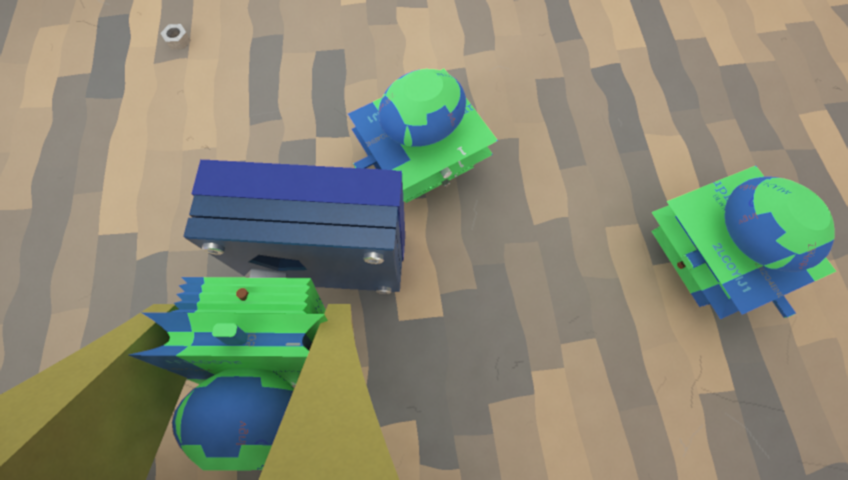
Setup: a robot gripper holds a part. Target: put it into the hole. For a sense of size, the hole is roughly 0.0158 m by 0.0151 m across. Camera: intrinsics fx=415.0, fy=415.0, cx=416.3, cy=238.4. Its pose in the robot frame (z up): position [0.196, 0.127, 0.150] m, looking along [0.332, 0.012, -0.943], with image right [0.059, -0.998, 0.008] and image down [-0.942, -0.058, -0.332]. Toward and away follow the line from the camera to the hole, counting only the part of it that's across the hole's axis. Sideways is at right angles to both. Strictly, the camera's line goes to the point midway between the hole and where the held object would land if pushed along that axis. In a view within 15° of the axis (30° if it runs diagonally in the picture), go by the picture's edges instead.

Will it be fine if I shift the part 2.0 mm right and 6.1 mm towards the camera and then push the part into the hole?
Not yet. That move goes the wrong way. Swing the part's tail end 10° away from the camera, pivoting on its tip. Move the part 2.0 mm right and 6.1 mm away from the camera. Then slide it straight in.

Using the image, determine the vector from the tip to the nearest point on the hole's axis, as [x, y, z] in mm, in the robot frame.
[0.0, 0.2, -6.4]

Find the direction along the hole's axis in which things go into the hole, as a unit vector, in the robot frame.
[1.00, 0.00, 0.00]

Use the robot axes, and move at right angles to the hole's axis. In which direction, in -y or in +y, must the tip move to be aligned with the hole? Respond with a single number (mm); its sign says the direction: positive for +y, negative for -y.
0.2

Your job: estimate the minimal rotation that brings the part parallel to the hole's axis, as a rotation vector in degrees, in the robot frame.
[0, -9, -3]
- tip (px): [268, 278]
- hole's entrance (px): [278, 263]
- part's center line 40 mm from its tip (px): [238, 437]
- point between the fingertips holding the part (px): [260, 327]
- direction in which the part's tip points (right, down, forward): [0.00, -0.88, 0.48]
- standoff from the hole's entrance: 6.0 mm
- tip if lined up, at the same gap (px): [275, 283]
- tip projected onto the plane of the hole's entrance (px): [272, 257]
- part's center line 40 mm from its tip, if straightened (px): [239, 436]
